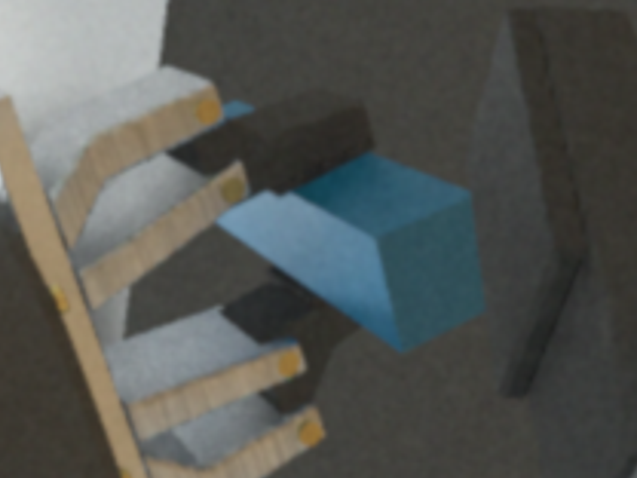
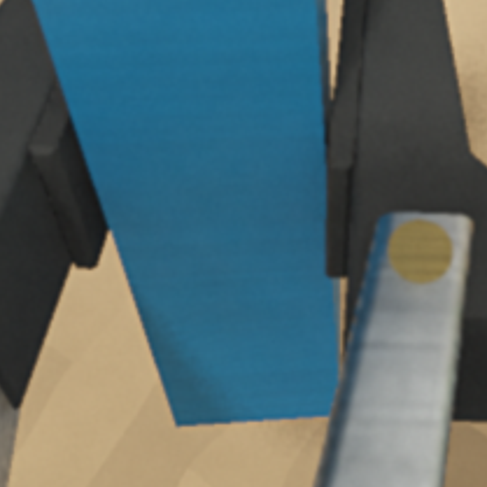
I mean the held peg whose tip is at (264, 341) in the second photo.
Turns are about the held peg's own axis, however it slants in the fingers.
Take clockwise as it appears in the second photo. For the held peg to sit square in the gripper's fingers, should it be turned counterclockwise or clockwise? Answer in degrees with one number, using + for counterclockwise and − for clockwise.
-4.0
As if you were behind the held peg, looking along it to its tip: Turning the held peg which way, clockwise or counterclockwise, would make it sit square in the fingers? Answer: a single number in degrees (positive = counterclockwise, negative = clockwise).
-4.0
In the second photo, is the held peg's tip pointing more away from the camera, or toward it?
Away
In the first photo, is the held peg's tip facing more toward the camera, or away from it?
Toward
